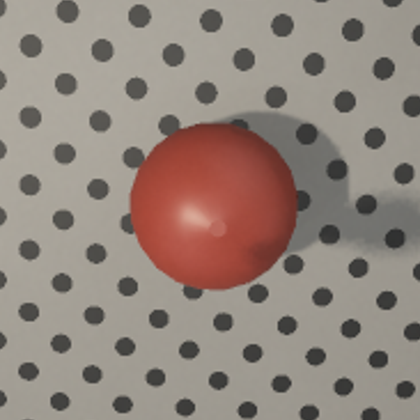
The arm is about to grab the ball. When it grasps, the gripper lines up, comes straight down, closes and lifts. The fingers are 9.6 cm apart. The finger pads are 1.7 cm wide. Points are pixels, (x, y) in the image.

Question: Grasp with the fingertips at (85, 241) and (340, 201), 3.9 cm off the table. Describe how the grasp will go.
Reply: It's held firmly, and lifts cleanly.
